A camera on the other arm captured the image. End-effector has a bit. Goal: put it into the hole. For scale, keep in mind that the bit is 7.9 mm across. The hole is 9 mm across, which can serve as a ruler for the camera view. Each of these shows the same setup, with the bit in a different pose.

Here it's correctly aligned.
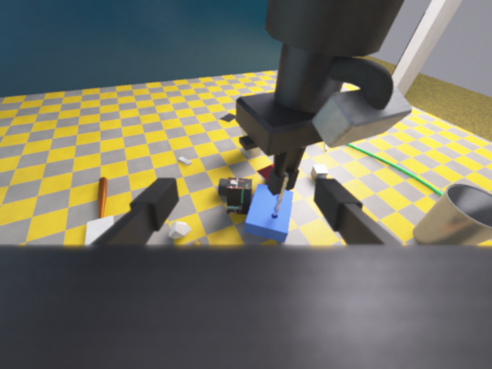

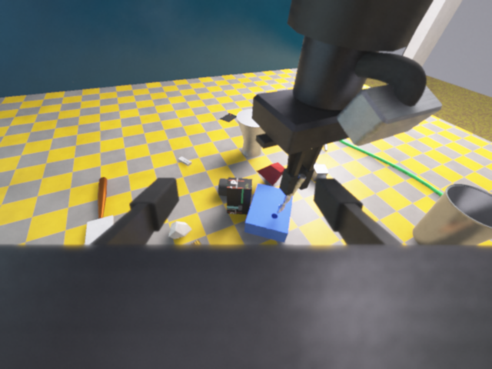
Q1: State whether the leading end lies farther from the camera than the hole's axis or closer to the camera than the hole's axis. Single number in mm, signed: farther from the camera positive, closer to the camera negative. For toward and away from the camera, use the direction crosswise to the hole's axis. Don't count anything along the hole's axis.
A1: +1.8
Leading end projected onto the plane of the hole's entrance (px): (277, 215)

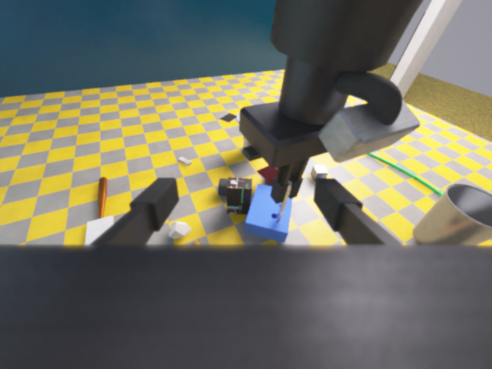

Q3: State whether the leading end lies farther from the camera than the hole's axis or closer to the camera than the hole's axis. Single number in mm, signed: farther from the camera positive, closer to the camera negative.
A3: -6.1
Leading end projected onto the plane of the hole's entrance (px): (277, 220)

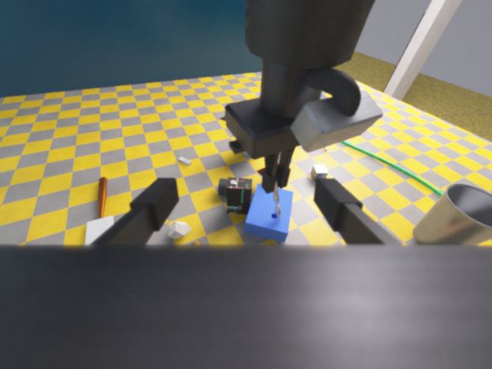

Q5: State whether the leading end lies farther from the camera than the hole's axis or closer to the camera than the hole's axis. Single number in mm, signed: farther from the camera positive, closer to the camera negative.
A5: -5.7
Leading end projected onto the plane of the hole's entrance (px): (278, 220)

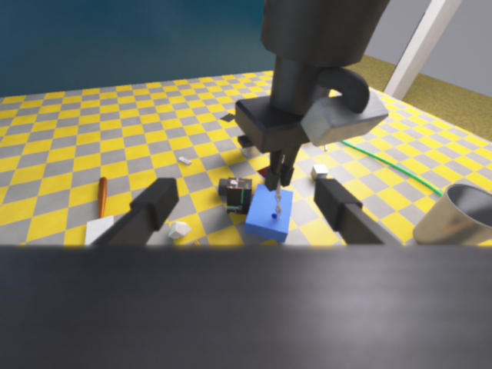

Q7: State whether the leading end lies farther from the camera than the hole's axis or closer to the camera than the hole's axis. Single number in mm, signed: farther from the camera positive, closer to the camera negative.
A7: -3.1
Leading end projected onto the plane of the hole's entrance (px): (278, 219)
